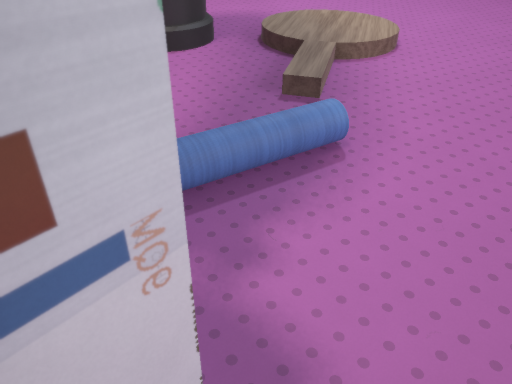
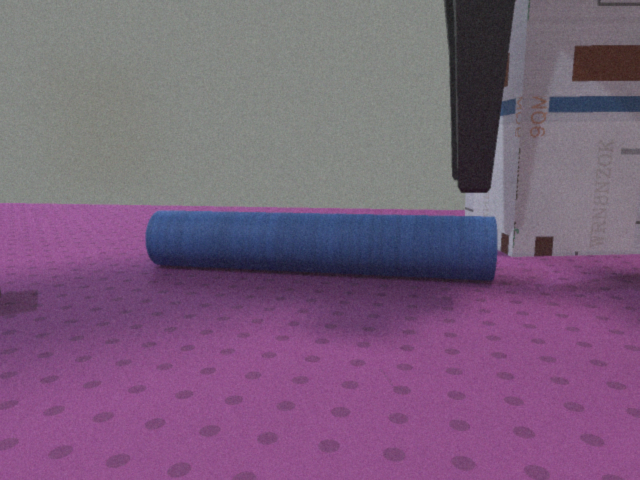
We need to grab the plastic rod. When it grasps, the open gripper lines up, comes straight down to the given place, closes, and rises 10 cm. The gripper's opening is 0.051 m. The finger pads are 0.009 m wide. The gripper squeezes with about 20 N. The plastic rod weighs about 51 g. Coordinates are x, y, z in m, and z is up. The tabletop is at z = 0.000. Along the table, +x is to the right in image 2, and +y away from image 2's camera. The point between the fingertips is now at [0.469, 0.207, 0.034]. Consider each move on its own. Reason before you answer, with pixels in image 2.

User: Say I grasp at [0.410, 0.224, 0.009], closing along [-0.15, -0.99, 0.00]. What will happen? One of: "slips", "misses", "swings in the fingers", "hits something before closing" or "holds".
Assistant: Open fingertips: [290, 263] and [313, 237]
Their height above the table: 0.009 m
Way in: clear.
The fingers overlap it by 0.015 m from their tips.
Width at the pads: 0.023 m
Once gripped, the pads press on it head-on.
Weight: about 51 g
Center of mass: [314, 242], 0.005 m horizontally from the middle of where it's gripped
The pads can hold that.
Answer: holds

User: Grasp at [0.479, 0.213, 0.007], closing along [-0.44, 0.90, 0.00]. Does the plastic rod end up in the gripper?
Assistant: Open fingertips: [442, 245] and [544, 271]
Their height above the table: 0.007 m
Way in: clear.
The fingers overlap it by 0.016 m from their tips.
They meet a corner or a slope.
That's too steep for friction to hold.
Answer: No.

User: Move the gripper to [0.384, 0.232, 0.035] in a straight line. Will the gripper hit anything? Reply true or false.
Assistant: Path of the gripper's tip: [467, 185] to [238, 181]
Height above the table: 0.034 m to 0.035 m
Nothing is in the way.
Answer: false

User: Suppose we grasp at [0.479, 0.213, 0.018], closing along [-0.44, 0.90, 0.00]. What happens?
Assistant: Open fingertips: [441, 220] and [545, 240]
Their height above the table: 0.018 m
Way in: clear.
The fingers overlap it by 0.006 m from their tips.
They meet a corner or a slope.
That's too steep for friction to hold.
Answer: It slips out as the fingers close.

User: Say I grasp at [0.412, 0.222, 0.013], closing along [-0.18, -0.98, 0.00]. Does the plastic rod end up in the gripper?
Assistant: Open fingertips: [294, 251] and [321, 227]
Their height above the table: 0.013 m
Way in: clear.
The fingers overlap it by 0.010 m from their tips.
Width at the pads: 0.022 m
Once gripped, the pads press on it about 5° from head-on.
Weight: about 51 g
Center of mass: [314, 242], 0.002 m horizontally from the middle of where it's gripped
The pads can hold that.
Answer: Yes.

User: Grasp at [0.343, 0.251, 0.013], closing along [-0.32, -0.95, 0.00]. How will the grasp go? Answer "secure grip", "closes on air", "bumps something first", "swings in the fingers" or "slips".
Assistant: Open fingertips: [118, 238] and [190, 220]
Their height above the table: 0.013 m
Way in: clear.
Between the pads: nothing. They close 0.005 m to the side of it.
Answer: closes on air
